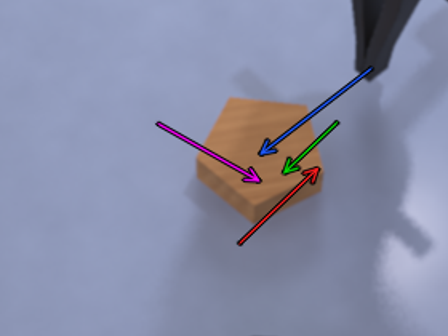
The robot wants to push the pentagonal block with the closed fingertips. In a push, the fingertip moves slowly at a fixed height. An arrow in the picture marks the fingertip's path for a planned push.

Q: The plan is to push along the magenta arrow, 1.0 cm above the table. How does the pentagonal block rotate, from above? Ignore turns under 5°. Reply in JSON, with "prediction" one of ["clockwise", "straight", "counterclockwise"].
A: {"prediction": "counterclockwise"}

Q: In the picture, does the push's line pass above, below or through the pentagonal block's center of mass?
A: Below it

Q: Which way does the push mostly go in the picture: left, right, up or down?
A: right
